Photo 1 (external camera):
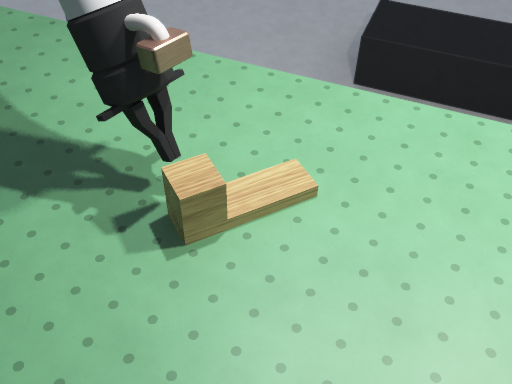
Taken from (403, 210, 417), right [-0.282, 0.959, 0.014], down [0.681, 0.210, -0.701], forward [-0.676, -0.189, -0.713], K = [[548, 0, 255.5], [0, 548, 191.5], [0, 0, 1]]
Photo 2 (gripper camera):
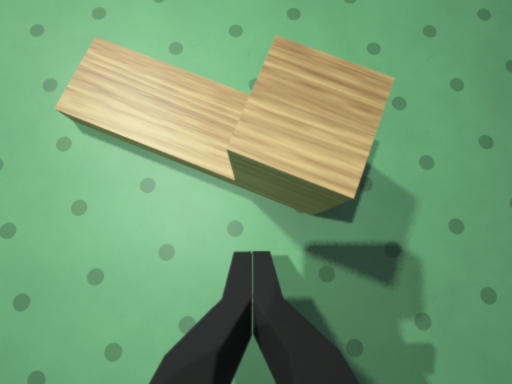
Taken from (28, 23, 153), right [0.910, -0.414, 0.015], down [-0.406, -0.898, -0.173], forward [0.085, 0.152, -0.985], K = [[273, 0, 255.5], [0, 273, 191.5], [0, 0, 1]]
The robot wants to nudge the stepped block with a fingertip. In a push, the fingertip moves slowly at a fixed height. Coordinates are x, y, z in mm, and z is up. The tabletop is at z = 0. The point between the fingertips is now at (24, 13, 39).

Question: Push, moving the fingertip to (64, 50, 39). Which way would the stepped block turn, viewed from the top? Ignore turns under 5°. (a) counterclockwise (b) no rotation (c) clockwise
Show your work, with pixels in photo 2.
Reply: The push goes from (252, 267) to (301, 149).
In photo 2, it goes mostly up.
The center of mass is at (244, 131). Projected to the push's height, it's at (243, 117).
The push's line passes right of the center of mass.
Pushing up, right of the center of mass, turns it counterclockwise.
Answer: a

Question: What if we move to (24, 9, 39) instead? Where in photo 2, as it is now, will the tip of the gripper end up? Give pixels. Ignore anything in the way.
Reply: (257, 278)

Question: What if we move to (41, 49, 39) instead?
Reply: (253, 172)

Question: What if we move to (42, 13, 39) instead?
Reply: (292, 248)

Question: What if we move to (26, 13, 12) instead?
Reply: (255, 260)

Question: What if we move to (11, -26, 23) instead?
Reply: (261, 360)
